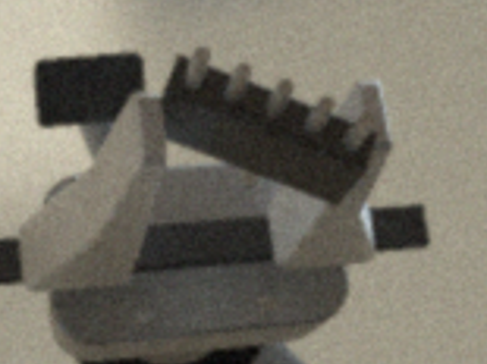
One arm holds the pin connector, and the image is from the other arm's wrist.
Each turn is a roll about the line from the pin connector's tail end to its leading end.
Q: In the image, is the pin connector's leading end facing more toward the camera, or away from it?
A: toward
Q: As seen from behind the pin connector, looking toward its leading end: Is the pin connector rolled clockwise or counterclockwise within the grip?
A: counterclockwise
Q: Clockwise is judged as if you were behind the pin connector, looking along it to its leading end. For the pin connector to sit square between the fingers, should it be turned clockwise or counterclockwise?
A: clockwise
